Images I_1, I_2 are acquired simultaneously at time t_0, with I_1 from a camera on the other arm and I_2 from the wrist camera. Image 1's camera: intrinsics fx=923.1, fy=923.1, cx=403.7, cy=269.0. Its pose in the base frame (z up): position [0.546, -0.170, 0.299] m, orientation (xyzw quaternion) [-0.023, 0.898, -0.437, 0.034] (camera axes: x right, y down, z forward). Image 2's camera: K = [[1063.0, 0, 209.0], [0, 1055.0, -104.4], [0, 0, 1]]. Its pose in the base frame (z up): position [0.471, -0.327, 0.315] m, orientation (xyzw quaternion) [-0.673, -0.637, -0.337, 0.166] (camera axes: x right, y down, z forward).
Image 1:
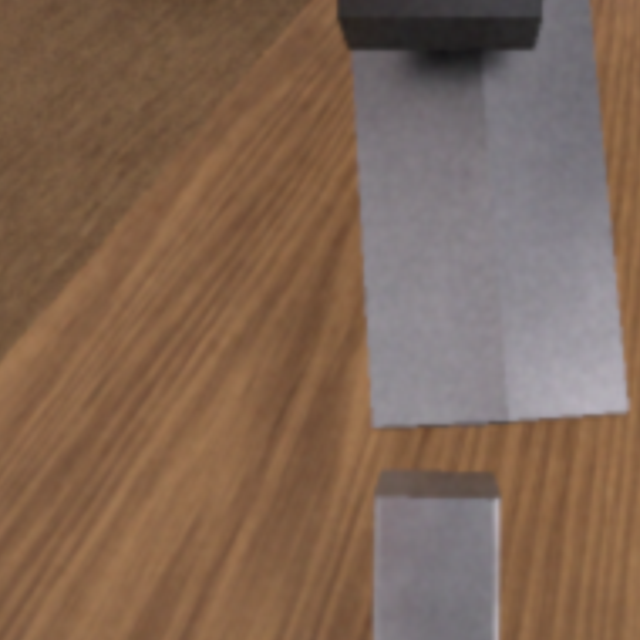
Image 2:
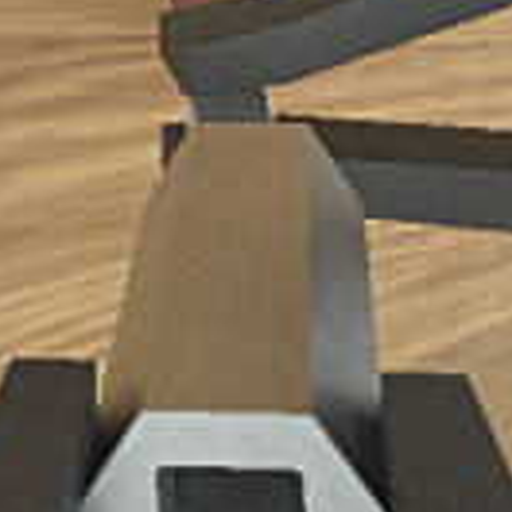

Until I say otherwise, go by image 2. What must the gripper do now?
Swing the grasped hex adapter's back end 8.5° to the right and 3.2° nearer to the camera, pivoting on its leading end. Turn it 2.4° clockwise, as seen from its back end. Move the grasped hex adapter 2 mm to the left and 6 mm further from the camera. Then guide it straight on.
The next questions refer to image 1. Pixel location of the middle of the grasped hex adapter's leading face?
(493, 421)
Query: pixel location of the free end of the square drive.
(437, 483)
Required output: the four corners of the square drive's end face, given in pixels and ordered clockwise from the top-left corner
(381, 469), (494, 471), (501, 499), (372, 496)
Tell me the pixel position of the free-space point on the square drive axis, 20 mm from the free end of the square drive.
(439, 294)
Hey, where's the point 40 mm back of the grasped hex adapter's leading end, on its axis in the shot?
(466, 56)
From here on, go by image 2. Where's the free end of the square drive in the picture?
(243, 215)
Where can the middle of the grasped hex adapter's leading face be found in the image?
(253, 203)
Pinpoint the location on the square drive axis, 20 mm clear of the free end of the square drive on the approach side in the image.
(258, 304)
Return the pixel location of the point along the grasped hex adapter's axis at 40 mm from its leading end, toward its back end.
(236, 450)
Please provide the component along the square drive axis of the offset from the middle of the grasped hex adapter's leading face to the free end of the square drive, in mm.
7 mm
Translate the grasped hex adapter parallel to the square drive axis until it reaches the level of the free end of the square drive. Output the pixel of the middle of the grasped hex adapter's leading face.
(248, 178)
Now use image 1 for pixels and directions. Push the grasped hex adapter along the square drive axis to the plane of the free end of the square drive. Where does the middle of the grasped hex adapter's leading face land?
(493, 486)
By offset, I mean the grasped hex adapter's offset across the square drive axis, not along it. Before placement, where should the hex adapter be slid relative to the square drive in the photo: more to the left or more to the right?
It should be slid more to the left.
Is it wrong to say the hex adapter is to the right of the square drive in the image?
No
